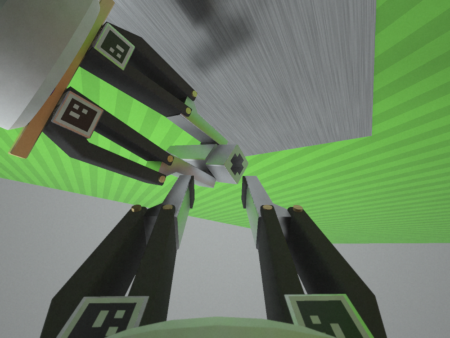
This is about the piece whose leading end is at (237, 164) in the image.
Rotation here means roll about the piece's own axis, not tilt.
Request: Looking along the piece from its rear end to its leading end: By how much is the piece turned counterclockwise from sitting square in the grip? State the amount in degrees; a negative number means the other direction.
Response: 20

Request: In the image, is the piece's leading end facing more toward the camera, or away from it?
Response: Toward

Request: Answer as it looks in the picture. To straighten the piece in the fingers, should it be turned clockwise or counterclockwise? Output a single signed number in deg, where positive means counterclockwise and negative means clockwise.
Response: 20

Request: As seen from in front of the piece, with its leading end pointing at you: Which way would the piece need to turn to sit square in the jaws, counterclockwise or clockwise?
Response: Counterclockwise
